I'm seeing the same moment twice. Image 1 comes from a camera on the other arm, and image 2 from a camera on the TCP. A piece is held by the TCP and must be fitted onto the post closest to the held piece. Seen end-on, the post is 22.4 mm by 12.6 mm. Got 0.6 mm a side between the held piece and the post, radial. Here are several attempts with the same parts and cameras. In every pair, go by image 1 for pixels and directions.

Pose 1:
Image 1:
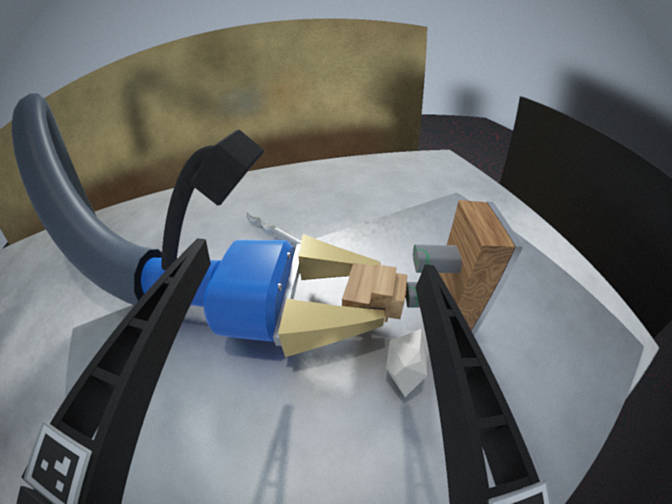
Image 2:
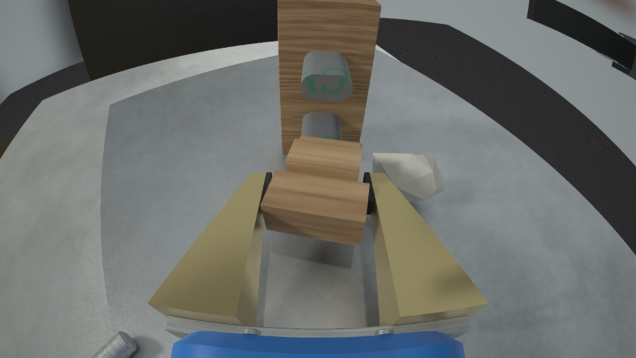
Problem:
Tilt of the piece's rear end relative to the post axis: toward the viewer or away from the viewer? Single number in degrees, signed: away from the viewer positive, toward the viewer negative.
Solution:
8

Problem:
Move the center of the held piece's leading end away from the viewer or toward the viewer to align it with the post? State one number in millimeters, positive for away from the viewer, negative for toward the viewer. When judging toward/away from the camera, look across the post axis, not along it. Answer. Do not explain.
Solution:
4.6

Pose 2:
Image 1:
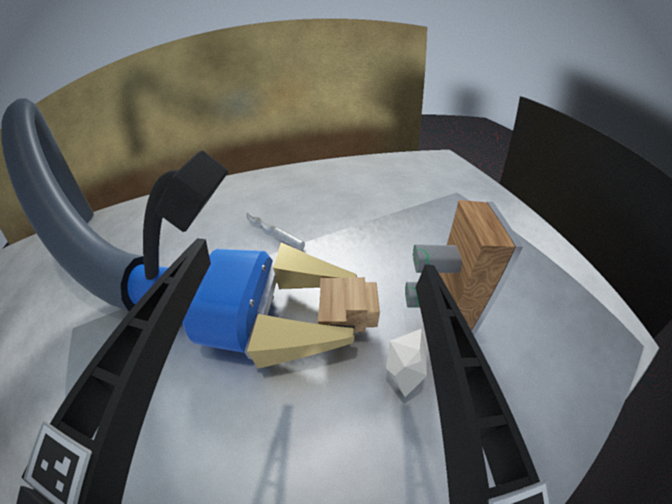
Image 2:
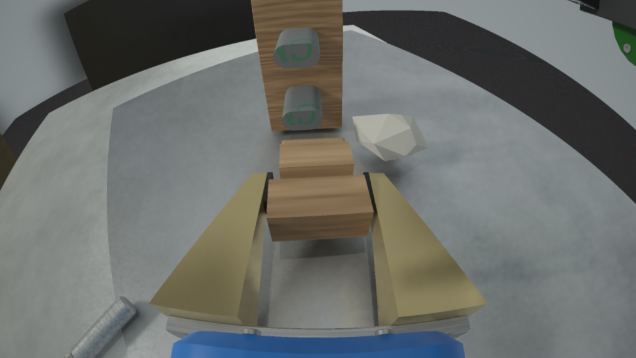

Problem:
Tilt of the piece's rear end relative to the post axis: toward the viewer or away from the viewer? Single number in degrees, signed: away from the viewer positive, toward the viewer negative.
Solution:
-1
